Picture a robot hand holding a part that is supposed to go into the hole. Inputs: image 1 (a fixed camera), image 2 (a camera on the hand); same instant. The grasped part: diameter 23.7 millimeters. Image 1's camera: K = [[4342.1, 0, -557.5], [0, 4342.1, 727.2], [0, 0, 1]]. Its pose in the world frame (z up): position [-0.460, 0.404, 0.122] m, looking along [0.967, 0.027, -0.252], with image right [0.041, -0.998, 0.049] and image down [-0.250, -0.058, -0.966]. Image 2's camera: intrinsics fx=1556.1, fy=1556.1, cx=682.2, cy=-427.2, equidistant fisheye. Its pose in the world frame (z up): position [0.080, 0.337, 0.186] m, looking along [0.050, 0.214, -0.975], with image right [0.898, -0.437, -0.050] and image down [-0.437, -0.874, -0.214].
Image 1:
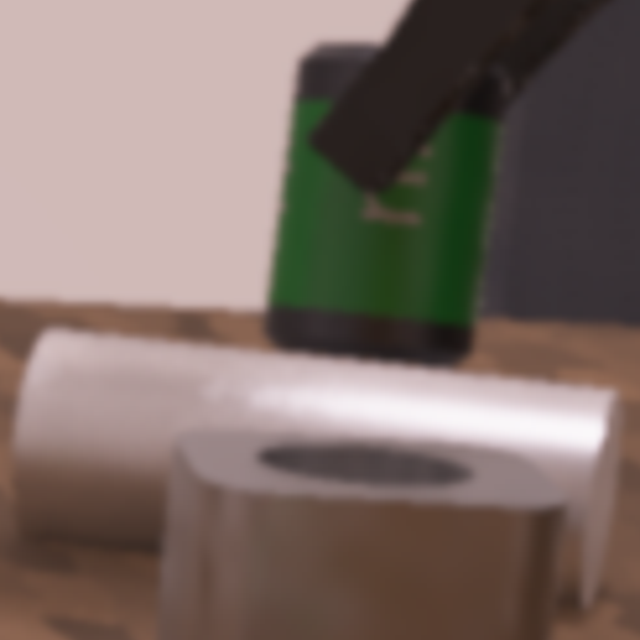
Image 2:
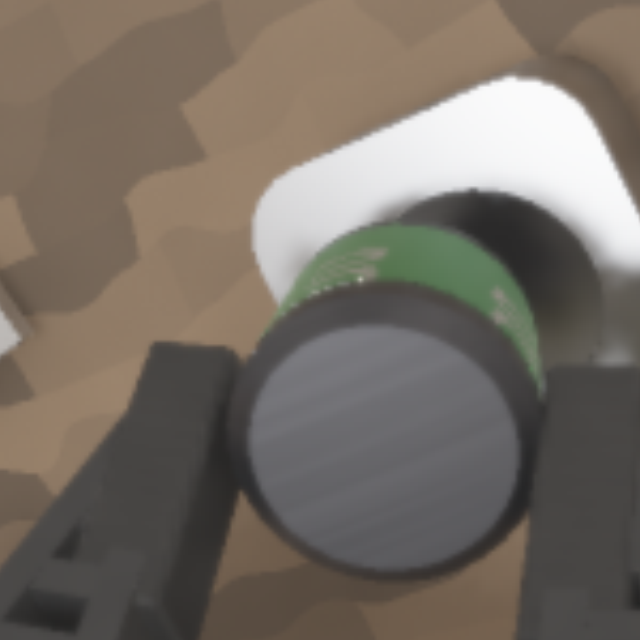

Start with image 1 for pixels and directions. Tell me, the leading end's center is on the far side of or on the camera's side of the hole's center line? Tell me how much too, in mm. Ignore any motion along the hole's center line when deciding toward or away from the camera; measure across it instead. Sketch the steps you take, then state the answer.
Image 1: leading end at (364, 361), hole at (364, 465)
Image 2: leading end at (410, 334), hole at (481, 305)
Let g be the gap along the axis, d the offset away from image 1's camera, and s the offset to the right in image 1
s ≈ -1.3 mm
In image 1 it looks 11.7 mm out along the axis: 0.98 g + 0.18 d = 11.7
In image 2 it looks 6.3 mm out along the axis: 0.31 g - 0.73 d + 0.61 s = 6.3
Solving: g = 12.7 mm, d = -4.3 mm
Final answer: Camera's side, 4.3 mm
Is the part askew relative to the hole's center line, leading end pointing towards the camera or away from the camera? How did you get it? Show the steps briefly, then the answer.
If it were straight, the part would be seen about 81° from end-on
It's seen about 90° from end-on
Its back end leans 90 - 81 = 9° away from the camera, so its leading end points towards the camera
Final answer: Towards
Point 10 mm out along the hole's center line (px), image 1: (373, 379)
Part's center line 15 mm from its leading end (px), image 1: (381, 229)
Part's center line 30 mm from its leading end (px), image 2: (388, 430)
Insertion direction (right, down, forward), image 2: [0.05, 0.21, 0.98]
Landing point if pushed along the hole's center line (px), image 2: (437, 302)
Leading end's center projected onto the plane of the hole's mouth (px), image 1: (352, 471)
